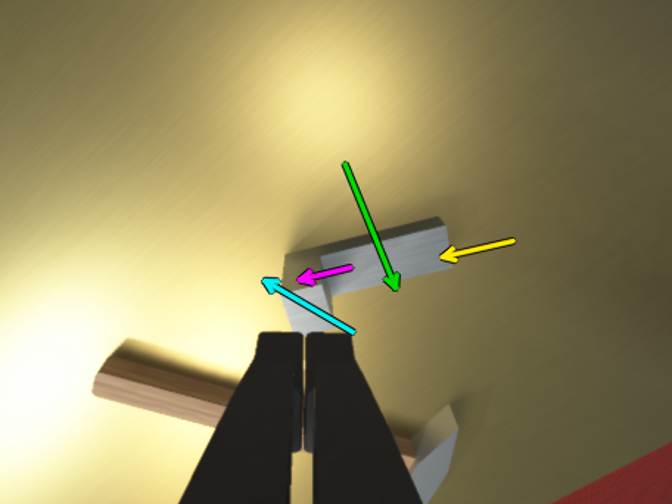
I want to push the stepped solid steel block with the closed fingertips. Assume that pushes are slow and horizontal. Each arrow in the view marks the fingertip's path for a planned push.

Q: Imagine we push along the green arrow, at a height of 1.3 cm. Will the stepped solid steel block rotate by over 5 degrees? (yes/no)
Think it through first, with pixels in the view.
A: The push goes from [345, 164] to [395, 287].
In the view, it goes mostly down.
The center of mass is at [348, 271].
The push's line passes right of the center of mass.
Pushing down, right of the center of mass, turns it clockwise.
Answer: yes
